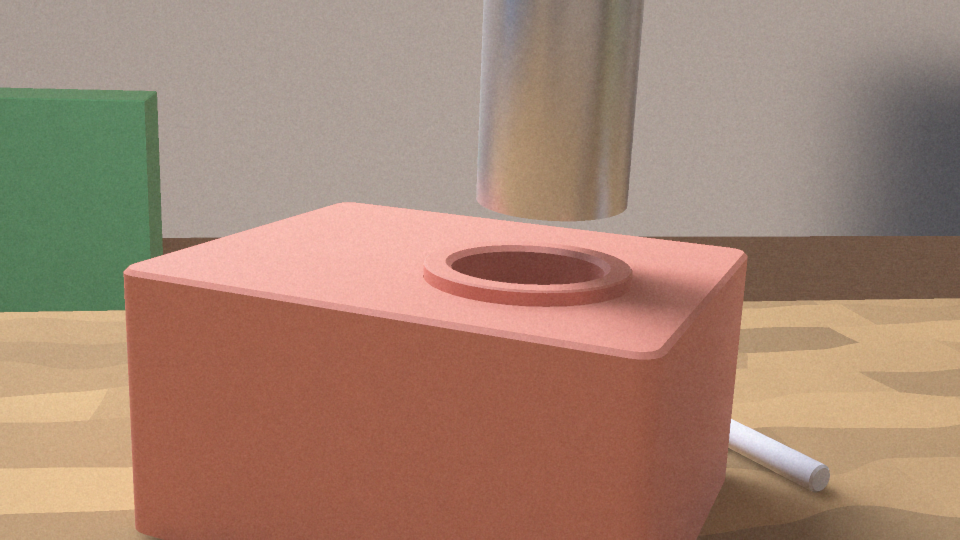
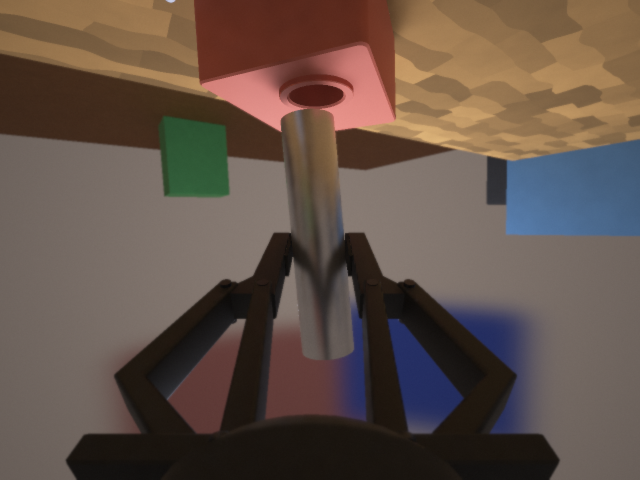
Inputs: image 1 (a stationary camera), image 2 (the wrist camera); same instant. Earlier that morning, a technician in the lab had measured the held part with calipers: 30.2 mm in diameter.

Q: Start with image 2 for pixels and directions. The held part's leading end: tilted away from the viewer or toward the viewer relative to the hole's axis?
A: Away
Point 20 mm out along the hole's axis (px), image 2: (317, 134)
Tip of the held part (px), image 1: (551, 200)

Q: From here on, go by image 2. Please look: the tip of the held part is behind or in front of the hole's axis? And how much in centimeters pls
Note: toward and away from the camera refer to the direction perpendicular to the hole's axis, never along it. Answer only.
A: 0.04 cm in front
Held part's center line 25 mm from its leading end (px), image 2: (311, 165)
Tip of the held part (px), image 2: (307, 120)
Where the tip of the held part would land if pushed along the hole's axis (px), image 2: (306, 98)
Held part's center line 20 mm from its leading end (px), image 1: (557, 100)
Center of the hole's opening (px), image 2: (316, 98)
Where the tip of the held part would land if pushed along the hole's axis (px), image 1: (548, 259)

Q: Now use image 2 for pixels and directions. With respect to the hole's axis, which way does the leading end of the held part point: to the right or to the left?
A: Left

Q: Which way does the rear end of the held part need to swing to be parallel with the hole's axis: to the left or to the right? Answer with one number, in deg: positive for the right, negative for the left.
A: -3
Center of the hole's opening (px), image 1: (528, 263)

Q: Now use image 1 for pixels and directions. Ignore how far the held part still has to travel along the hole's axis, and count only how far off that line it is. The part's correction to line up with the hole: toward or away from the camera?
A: Toward

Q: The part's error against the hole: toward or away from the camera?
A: Away
